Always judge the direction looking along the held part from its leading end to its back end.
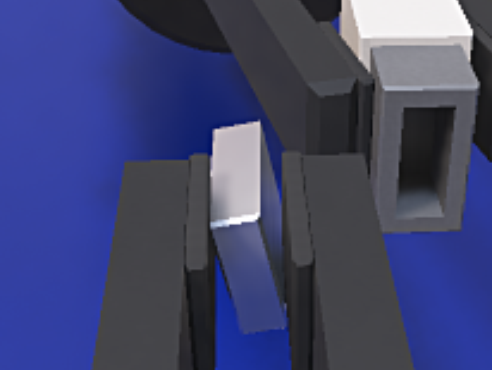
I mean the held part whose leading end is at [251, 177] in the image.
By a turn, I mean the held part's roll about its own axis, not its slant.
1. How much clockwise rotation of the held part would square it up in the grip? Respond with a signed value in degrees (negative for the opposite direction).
-11
